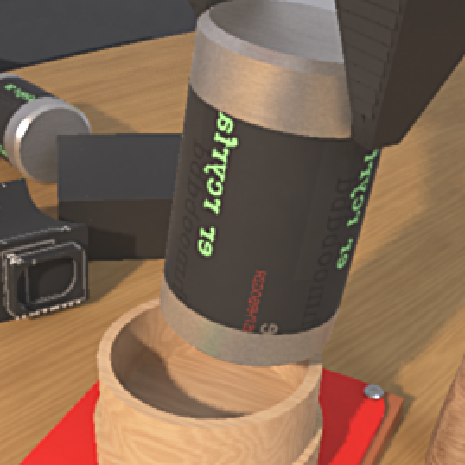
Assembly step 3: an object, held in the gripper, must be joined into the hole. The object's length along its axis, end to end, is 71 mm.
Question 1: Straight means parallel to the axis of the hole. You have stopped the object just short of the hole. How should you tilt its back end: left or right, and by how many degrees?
Left, 8°
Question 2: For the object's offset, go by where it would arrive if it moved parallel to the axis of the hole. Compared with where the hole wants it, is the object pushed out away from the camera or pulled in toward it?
Pulled in
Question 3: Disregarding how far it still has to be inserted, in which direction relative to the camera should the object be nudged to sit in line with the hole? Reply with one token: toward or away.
away
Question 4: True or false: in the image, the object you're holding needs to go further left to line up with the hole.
True
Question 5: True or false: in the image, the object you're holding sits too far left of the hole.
False
